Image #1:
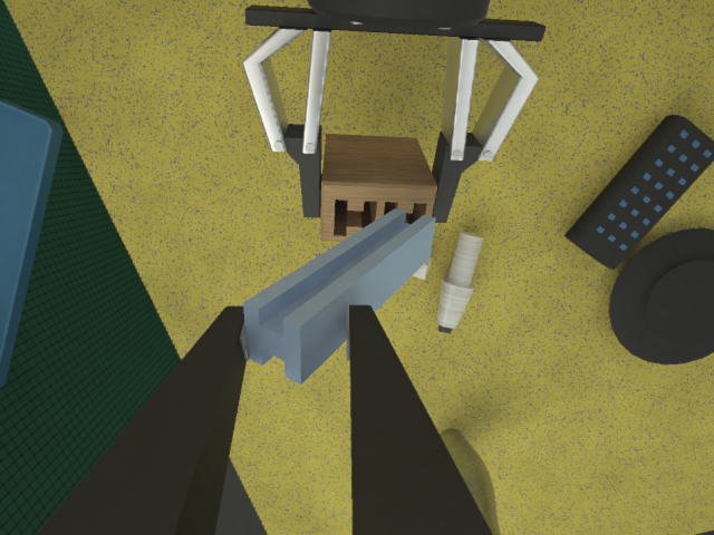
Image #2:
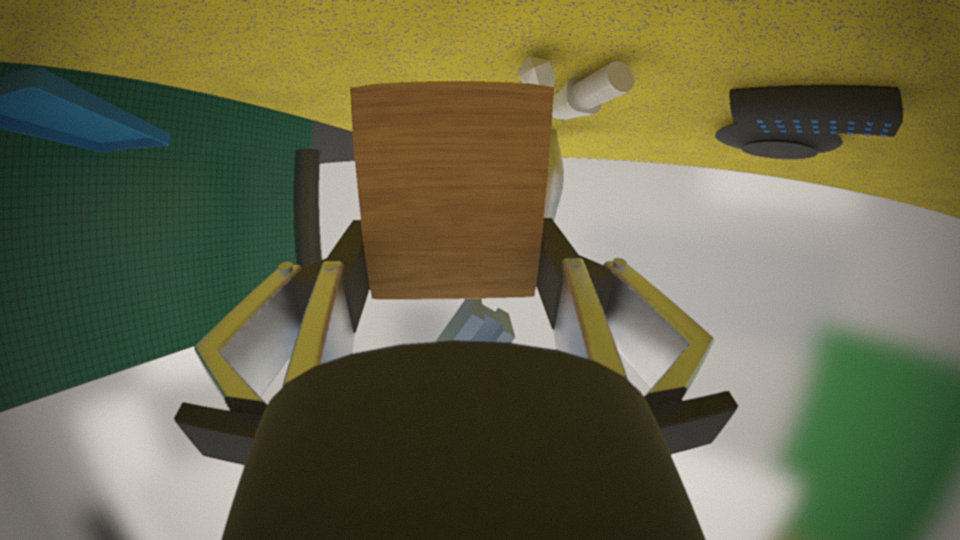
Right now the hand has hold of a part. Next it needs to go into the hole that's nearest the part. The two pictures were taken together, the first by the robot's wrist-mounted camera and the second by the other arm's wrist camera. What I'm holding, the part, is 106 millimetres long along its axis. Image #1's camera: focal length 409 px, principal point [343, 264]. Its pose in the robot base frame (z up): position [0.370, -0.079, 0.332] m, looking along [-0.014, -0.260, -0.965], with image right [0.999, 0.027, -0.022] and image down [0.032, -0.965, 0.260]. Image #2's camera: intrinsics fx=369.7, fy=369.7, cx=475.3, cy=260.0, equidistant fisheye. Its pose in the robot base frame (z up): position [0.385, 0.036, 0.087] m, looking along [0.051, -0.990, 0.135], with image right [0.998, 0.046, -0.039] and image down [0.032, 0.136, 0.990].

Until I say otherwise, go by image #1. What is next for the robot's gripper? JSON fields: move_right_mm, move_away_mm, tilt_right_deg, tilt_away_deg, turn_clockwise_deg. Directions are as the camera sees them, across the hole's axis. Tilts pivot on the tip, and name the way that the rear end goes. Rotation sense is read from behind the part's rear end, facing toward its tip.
{"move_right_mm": -3.0, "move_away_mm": 2.9, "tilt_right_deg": 27, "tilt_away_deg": 20, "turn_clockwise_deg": 3}
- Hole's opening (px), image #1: [403, 221]
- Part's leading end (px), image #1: [412, 233]
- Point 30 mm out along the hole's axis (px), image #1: [411, 252]
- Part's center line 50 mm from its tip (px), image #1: [363, 272]
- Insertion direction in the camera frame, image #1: [0.00, -0.59, 0.81]
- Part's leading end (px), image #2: [492, 313]
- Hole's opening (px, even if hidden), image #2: [488, 272]
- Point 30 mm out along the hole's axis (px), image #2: [486, 328]
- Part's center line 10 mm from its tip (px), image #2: [479, 330]
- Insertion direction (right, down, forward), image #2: [0.02, -0.88, -0.48]
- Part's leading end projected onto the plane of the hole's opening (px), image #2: [494, 276]
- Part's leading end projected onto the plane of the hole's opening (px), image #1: [407, 215]
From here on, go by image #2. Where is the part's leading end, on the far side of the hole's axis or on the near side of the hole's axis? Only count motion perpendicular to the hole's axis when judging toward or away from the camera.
Near side
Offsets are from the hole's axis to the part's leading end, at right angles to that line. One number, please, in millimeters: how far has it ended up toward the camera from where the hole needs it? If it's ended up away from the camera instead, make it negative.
+3.5 mm
